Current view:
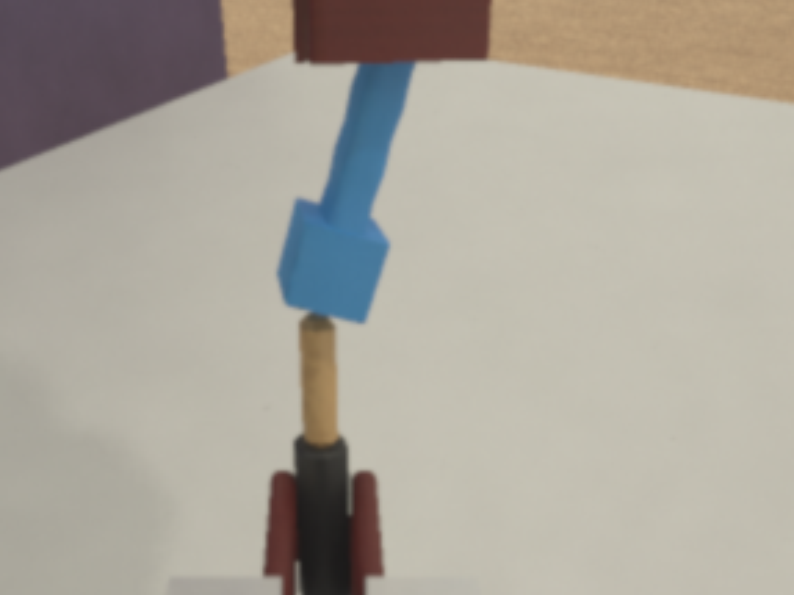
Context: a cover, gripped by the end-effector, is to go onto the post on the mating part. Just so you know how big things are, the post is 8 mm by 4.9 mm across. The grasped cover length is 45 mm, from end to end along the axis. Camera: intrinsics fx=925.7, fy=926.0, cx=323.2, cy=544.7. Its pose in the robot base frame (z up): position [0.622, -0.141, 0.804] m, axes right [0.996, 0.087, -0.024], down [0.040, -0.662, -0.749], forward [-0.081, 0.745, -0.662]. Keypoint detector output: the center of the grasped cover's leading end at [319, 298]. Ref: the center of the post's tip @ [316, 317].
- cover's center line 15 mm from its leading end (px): [350, 188]
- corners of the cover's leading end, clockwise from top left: [275, 273], [351, 292], [366, 326], [283, 306]
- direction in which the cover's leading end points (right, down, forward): [-0.27, 0.83, 0.49]
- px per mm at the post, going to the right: 7.1
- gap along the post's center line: 2.7 mm
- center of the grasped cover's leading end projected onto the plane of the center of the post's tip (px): [319, 318]
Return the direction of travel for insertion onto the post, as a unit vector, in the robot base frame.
[0.03, -0.26, -0.96]
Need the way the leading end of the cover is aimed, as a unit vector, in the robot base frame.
[-0.28, -0.20, -0.94]
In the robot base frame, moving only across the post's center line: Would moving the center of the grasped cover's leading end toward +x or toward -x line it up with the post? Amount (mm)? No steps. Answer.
-x, 0.5 mm
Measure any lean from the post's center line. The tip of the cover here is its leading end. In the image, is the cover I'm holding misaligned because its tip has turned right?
No
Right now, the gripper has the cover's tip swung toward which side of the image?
Left
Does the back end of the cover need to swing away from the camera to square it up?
Yes
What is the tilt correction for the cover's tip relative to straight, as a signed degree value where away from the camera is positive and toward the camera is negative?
-4.9°
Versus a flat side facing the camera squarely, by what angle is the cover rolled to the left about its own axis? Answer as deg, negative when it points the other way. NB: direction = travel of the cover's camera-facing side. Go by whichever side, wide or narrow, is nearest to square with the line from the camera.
-11.1
